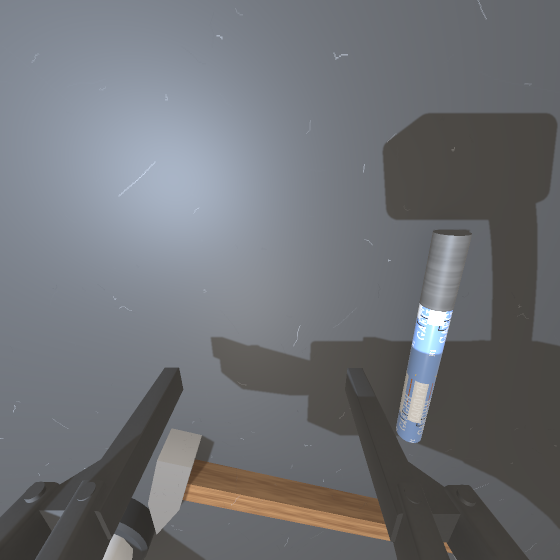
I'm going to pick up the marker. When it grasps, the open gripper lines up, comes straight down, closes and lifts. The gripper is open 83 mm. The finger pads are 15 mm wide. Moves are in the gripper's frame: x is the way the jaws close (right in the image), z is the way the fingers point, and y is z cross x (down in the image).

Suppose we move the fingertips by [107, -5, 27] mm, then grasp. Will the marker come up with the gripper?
Yes.

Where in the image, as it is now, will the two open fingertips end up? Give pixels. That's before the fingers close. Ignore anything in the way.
[376, 339] and [517, 339]
